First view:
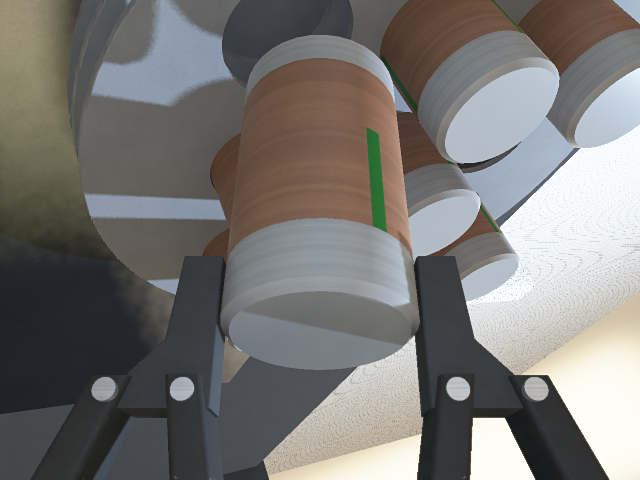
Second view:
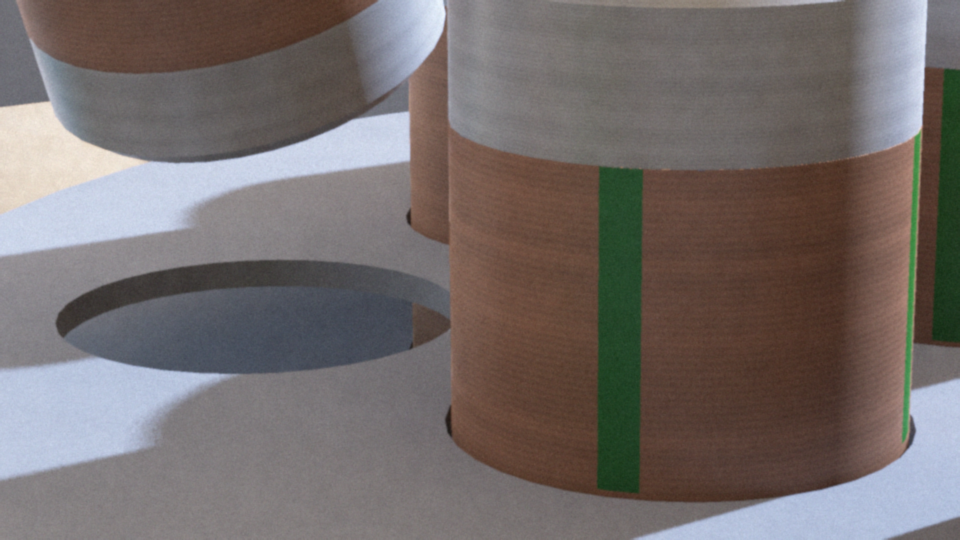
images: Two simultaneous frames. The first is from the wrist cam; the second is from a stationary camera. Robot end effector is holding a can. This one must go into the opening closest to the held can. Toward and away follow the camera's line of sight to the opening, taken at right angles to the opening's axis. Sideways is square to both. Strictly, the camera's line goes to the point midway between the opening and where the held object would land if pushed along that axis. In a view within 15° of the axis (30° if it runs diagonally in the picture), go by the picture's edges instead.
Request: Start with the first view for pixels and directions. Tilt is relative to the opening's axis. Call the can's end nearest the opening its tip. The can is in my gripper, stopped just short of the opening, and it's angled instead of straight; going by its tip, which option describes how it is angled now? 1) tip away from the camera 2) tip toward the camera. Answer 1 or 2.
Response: 1
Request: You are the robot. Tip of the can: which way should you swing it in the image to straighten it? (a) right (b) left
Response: b
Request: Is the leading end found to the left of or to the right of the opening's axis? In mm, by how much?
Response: 0.1 mm right
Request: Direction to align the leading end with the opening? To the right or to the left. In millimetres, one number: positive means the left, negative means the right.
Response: +0.1
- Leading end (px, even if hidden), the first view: (320, 94)
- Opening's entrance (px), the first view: (289, 39)
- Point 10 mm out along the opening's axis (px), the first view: (299, 58)
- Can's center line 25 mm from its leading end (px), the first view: (320, 156)
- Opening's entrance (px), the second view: (259, 312)
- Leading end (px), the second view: (251, 65)
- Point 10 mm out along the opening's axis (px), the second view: (256, 224)
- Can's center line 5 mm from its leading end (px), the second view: (240, 24)
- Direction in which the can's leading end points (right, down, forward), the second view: [0.19, 0.82, 0.54]
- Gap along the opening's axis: 27.6 mm
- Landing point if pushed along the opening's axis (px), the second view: (260, 311)
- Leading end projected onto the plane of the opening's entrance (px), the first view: (289, 39)
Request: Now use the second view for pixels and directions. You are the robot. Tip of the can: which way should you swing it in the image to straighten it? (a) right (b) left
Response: b
